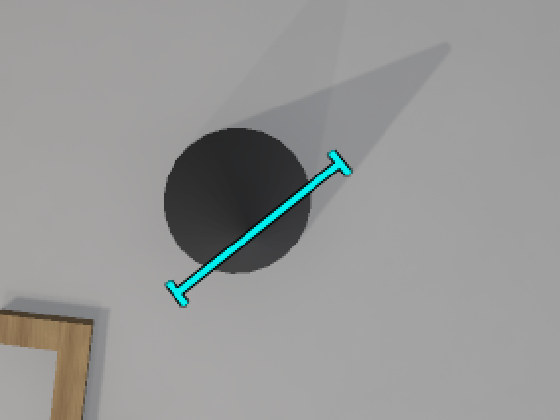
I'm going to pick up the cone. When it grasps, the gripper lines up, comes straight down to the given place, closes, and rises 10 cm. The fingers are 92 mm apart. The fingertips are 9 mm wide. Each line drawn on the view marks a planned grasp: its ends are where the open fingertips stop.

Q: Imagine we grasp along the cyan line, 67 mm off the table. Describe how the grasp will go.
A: It's held firmly, and lifts cleanly.
